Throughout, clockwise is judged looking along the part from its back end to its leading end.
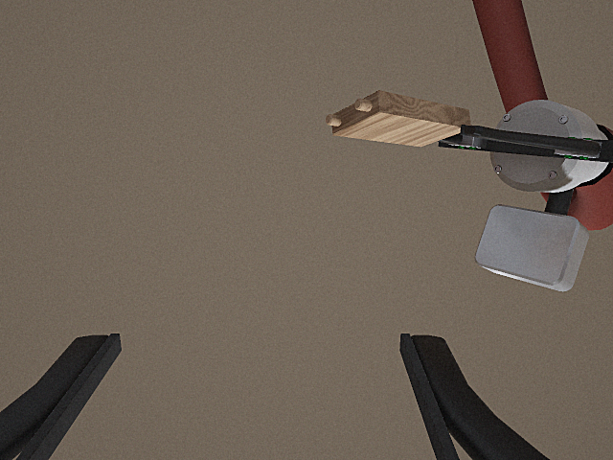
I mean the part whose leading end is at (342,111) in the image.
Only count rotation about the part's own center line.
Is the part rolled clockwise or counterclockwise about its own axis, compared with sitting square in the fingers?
clockwise
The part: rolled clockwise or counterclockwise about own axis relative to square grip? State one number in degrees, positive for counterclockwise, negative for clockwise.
-19.6
